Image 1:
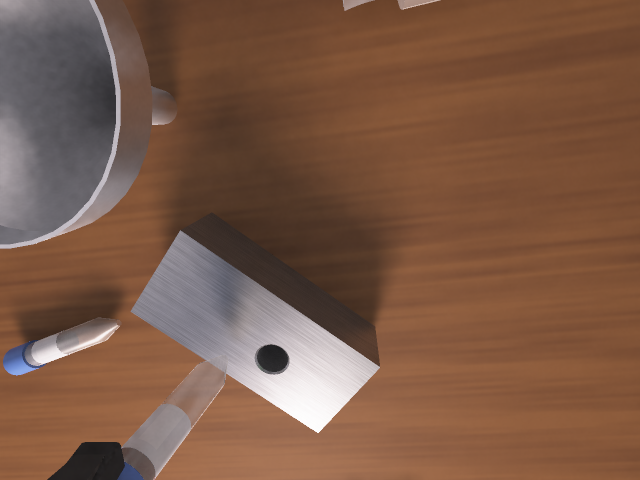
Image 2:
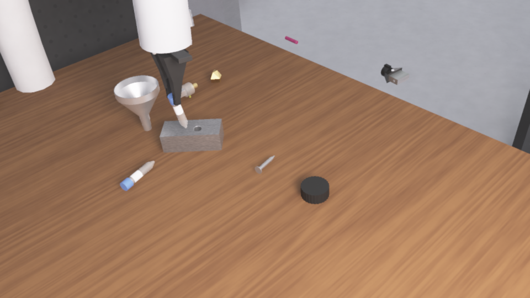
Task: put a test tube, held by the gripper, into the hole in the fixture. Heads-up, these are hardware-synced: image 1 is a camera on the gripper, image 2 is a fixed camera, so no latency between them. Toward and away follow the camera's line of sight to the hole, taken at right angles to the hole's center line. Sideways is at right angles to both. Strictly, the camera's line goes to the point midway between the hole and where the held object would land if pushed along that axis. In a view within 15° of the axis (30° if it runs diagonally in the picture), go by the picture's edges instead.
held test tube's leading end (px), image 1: (224, 358)
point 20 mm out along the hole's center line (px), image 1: (257, 400)
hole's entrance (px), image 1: (272, 359)
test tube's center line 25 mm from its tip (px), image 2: (180, 113)

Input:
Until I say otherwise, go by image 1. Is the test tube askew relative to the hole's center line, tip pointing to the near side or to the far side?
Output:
near side

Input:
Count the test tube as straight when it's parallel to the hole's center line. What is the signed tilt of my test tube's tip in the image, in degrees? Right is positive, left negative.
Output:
8°

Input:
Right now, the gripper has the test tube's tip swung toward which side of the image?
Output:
Right
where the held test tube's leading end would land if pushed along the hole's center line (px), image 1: (230, 347)
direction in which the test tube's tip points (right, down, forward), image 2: [0.20, 0.70, 0.69]
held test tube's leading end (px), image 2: (186, 127)
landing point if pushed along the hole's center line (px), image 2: (186, 131)
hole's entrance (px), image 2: (197, 128)
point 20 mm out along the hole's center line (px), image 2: (195, 116)
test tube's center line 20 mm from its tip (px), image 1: (189, 401)
